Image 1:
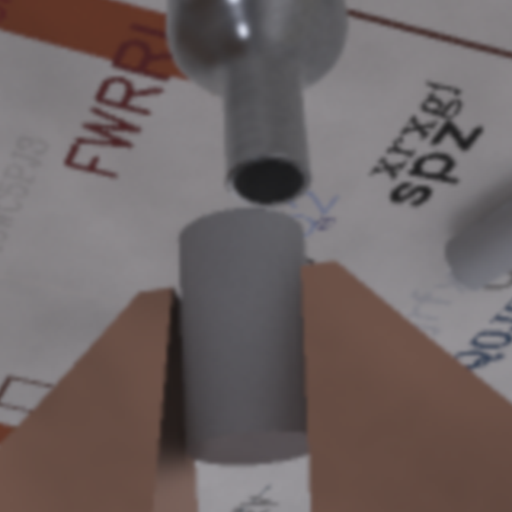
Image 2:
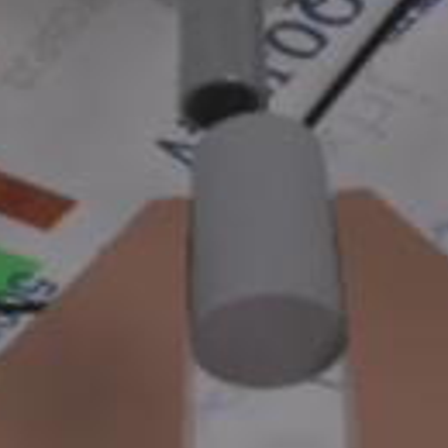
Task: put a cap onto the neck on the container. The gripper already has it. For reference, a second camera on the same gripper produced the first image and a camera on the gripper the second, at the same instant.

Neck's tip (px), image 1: (268, 182)
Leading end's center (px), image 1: (241, 234)
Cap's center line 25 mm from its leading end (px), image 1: (253, 431)
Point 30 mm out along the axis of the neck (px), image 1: (282, 392)
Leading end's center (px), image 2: (257, 160)
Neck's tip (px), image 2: (223, 107)
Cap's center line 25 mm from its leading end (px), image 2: (267, 327)
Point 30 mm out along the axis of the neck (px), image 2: (226, 329)
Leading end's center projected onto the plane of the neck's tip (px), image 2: (255, 108)
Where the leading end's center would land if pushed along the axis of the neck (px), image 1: (238, 185)

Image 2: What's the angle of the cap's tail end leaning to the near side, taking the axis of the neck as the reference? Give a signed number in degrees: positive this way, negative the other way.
10.8

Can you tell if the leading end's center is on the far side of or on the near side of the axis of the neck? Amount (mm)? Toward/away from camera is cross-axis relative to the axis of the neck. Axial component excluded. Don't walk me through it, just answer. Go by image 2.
Far side, 0.5 mm

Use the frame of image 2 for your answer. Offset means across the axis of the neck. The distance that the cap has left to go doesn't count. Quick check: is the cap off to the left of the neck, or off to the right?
It's off to the right.

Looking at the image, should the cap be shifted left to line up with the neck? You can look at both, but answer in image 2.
Yes
